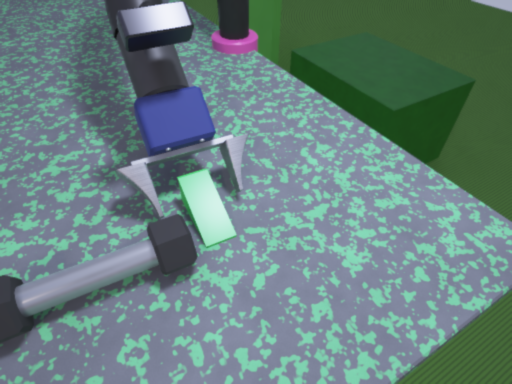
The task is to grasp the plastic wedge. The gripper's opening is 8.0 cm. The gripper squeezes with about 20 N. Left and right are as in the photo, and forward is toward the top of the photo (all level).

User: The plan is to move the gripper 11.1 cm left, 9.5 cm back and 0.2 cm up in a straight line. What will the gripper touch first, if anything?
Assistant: The plastic wedge
